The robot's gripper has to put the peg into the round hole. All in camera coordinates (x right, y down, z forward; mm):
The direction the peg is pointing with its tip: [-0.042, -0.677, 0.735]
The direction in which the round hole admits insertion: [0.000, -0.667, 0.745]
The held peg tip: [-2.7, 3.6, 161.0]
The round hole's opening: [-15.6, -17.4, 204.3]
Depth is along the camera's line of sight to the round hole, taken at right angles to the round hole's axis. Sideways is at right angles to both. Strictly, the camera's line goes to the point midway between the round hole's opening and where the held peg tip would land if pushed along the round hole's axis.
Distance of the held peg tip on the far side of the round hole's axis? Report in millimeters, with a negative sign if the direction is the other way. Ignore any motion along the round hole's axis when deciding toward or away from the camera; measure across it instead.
-14

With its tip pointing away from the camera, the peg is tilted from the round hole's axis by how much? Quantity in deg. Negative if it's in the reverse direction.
-1

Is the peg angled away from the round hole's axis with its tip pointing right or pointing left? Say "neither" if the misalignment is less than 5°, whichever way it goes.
neither

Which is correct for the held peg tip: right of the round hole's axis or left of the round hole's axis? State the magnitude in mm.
right, 12 mm
